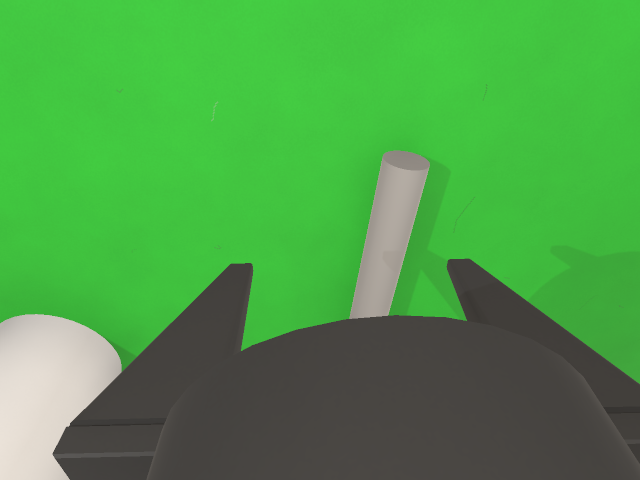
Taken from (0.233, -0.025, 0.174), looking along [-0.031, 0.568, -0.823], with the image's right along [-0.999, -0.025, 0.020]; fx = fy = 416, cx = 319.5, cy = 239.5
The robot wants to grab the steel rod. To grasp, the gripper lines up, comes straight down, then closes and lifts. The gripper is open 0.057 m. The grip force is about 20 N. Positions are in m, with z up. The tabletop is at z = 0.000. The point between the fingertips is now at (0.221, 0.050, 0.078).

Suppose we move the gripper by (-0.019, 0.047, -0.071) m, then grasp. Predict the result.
It's held firmly, and lifts cleanly.

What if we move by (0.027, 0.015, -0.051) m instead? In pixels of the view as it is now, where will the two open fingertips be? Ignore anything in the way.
(203, 218) and (342, 216)

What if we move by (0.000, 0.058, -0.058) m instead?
(274, 287) and (391, 284)
